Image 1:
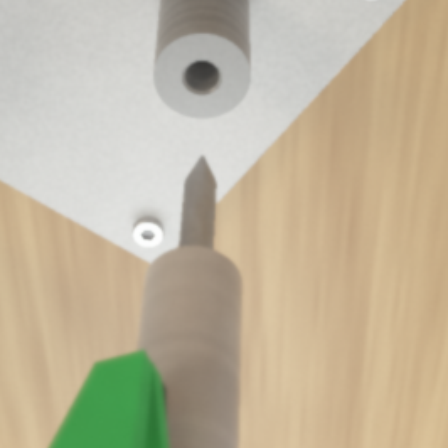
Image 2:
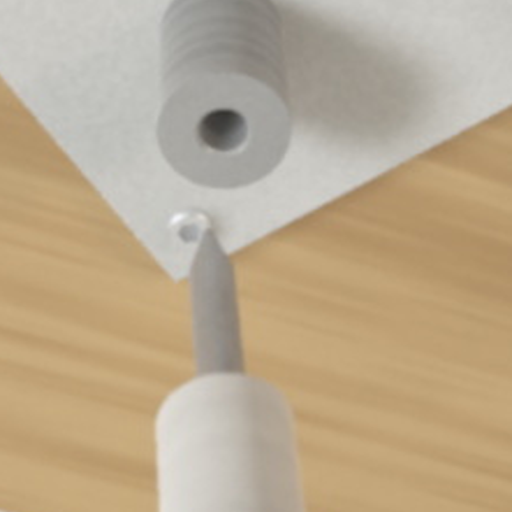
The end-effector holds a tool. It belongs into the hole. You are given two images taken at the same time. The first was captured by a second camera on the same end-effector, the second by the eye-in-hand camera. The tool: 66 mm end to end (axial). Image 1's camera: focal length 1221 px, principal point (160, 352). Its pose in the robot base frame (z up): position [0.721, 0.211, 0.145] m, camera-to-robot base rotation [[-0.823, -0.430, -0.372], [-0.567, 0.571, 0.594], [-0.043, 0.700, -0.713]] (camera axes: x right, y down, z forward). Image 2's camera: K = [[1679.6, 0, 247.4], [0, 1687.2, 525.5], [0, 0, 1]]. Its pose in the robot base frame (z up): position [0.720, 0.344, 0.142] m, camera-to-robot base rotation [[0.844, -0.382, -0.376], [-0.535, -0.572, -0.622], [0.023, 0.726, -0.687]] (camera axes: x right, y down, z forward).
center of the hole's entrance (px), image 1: (202, 77)
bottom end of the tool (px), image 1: (202, 157)
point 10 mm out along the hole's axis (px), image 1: (200, 125)
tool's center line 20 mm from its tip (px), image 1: (194, 268)
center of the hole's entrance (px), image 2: (224, 132)
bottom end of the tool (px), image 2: (208, 230)
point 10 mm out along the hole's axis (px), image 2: (225, 202)
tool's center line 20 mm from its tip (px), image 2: (222, 399)
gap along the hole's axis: 14.1 mm
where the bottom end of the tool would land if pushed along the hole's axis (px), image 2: (206, 130)
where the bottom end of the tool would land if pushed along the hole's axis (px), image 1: (204, 87)

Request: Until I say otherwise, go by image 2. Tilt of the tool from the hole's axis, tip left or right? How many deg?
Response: 3° left

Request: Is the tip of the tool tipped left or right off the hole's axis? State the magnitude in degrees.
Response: 3° left

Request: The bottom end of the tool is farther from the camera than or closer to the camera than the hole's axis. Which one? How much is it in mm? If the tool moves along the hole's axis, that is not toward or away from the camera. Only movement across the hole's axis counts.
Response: 0.3 mm closer

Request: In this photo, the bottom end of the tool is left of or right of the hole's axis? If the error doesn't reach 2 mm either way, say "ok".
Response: ok

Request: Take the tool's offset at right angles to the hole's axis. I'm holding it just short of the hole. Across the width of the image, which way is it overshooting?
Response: To the left.

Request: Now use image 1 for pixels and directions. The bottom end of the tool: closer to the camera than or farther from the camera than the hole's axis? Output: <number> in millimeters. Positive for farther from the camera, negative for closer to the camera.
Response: 1.4

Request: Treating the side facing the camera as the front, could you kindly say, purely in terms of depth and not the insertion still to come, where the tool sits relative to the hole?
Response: Behind it
